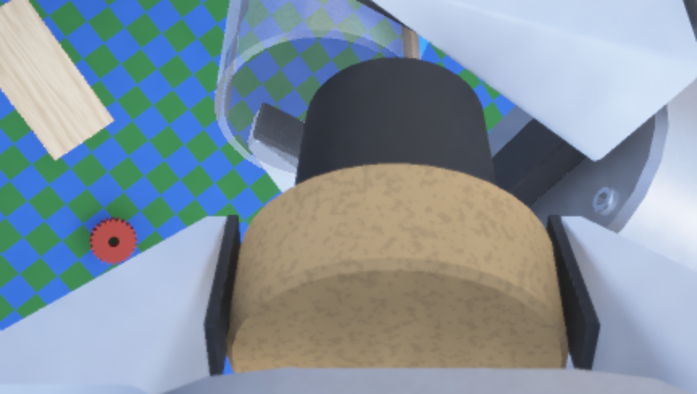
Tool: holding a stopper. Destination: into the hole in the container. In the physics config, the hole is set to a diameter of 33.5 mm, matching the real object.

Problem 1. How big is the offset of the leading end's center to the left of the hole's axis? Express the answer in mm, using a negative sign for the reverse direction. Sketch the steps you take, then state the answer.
Leading end at (394, 126), hole at (319, 112)
Gap along the axis ≈ 3.0 mm
Pushed straight in, it lands at (393, 114)
Its miss has a component of 74.2 px to the right
Scale that way ≈ 5.74 px/mm
Offset = 74.2 / 5.74 = 12.9 mm
Final answer: -12.9

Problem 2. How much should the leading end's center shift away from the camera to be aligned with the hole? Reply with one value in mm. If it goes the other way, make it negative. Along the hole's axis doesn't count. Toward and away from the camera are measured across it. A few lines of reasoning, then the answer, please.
Leading end at (394, 126), hole at (319, 112)
Gap along the axis ≈ 3.0 mm
Pushed straight in, it lands at (393, 114)
Its miss has a component of 2.0 px further from the camera
Scale that way ≈ 4.13 px/mm
Offset = 2.0 / 4.13 = 0.5 mm
Final answer: -0.5

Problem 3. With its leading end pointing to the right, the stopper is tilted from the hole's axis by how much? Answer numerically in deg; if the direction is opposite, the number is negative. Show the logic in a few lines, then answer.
Leading end at (394, 126)
30 mm back along its center line: (394, 267)
If it were straight, that would be at (401, 270)
The difference has a component of 7.3 px to the left
At about 6.78 px/mm, that's 7.3 / 6.78 = 1.1 mm
Its rear end leans asin(1.1 / 30) = 2° that way, so its leading end points to the right
Final answer: 2

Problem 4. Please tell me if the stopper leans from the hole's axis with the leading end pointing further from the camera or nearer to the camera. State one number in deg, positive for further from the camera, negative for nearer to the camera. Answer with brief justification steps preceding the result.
Leading end at (394, 126)
30 mm back along its center line: (394, 267)
If it were straight, that would be at (401, 270)
The difference has a component of 2.3 px nearer to the camera
At about 3.95 px/mm, that's 2.3 / 3.95 = 0.6 mm
Its rear end leans asin(0.6 / 30) = 1° that way, so its leading end points further from the camera
Final answer: 1

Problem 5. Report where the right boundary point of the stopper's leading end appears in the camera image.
(484, 127)

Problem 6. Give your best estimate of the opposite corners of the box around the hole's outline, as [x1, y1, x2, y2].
[223, 38, 415, 175]

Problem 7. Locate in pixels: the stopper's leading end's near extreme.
(397, 57)

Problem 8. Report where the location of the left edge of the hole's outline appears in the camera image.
(224, 113)

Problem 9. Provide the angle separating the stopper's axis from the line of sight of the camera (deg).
44 deg

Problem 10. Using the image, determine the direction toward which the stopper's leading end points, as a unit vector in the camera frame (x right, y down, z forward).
[0.05, -0.73, 0.69]

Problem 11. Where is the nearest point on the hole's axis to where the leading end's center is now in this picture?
(319, 125)

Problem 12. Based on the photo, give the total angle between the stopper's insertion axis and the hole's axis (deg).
2 deg
